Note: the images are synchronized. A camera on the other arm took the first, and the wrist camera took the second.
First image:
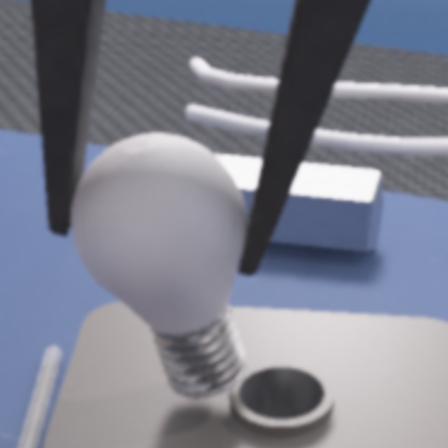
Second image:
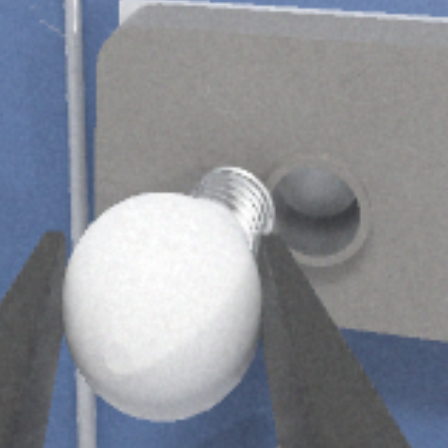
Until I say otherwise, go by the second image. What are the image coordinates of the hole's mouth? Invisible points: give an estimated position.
[314, 212]
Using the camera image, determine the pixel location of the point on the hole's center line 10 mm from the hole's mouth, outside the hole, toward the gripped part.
[312, 236]
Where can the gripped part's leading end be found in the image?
[236, 206]
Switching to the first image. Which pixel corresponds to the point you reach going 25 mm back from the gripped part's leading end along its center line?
[176, 275]
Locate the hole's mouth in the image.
[281, 392]
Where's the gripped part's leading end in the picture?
[208, 374]
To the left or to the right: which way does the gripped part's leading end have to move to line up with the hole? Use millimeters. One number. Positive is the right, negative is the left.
+15
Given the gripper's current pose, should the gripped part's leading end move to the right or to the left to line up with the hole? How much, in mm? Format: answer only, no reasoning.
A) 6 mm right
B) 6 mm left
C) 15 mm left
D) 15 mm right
D
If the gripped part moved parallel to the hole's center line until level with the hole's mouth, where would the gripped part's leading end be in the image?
[208, 386]
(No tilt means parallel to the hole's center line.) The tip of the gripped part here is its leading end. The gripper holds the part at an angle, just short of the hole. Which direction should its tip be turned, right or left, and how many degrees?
Left, 12 degrees
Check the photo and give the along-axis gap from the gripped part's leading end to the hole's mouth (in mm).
3 mm
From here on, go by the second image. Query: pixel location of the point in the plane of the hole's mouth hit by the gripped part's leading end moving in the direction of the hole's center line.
[237, 199]
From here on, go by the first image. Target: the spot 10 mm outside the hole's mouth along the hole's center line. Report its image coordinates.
[281, 354]
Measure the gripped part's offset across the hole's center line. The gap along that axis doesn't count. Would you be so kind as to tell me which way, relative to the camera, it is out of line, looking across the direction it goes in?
Away from the camera
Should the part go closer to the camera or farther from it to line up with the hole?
Closer
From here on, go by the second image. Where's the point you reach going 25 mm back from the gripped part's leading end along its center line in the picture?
[189, 265]
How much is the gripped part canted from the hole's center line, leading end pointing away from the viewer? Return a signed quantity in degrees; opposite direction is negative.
-2
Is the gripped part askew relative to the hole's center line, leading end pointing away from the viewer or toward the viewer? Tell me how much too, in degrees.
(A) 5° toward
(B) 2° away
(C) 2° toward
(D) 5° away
C
